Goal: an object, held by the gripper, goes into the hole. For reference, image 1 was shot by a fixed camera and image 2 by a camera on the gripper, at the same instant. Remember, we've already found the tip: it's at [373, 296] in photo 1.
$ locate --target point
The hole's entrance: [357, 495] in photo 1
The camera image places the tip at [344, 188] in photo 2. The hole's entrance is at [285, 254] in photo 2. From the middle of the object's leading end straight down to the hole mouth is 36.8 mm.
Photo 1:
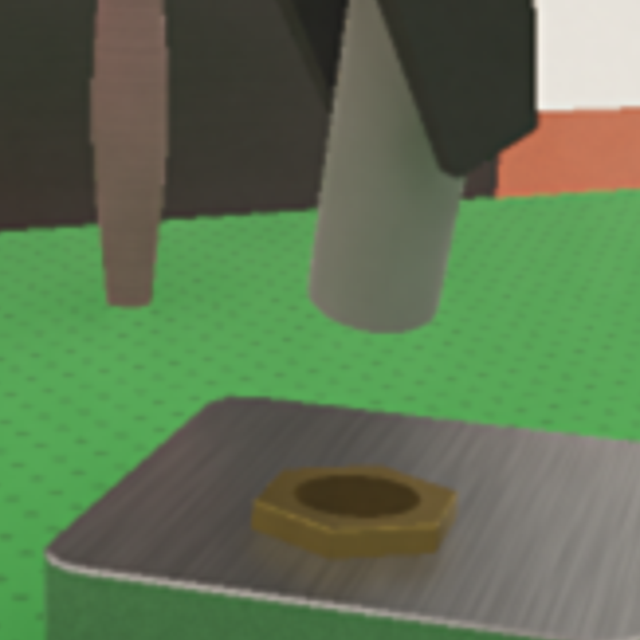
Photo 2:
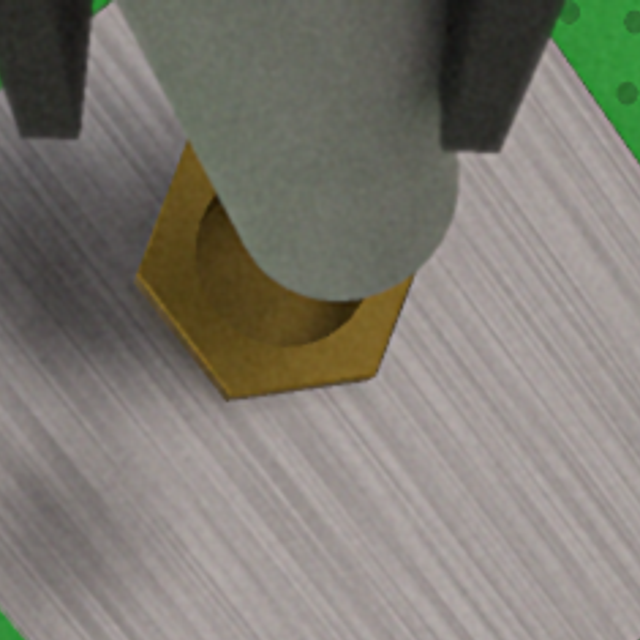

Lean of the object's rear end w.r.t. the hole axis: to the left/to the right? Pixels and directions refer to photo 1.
Right

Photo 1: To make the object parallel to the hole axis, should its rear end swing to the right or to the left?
Left

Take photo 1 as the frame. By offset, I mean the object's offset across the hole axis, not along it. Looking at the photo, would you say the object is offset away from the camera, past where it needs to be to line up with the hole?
Yes

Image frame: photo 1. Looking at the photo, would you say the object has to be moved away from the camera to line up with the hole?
No

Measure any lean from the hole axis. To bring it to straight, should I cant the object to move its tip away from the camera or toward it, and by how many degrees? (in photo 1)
Tip toward the camera, 19°

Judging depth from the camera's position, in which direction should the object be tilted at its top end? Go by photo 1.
Away from the camera's position
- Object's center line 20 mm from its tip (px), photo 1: [390, 194]
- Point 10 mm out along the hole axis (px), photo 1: [360, 443]
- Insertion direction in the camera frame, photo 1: [-0.05, 0.91, 0.42]
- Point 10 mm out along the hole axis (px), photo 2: [299, 237]
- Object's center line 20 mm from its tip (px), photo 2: [320, 101]
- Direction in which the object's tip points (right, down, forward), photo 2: [0.19, 0.04, 0.98]
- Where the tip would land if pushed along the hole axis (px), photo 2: [285, 261]
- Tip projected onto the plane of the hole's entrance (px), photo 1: [361, 494]
